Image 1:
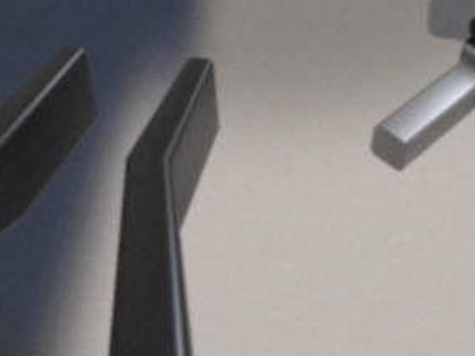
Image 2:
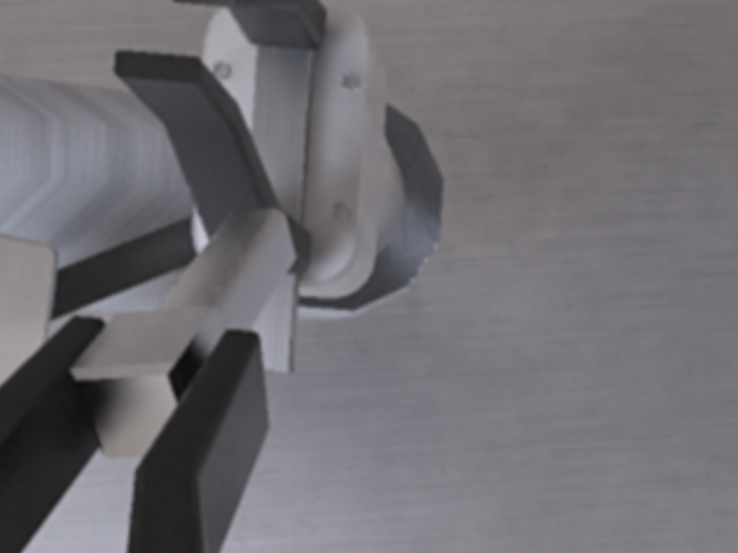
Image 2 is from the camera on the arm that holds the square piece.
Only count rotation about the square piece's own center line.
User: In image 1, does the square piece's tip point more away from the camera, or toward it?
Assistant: toward
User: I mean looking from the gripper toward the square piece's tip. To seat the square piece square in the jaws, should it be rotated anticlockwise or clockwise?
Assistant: clockwise
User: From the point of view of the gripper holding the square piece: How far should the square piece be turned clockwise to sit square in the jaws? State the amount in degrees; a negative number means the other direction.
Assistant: 9
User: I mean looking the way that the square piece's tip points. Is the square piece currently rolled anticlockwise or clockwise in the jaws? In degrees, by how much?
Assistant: anticlockwise, 9°
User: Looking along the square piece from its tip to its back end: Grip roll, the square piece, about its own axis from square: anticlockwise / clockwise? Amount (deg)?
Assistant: clockwise, 9°
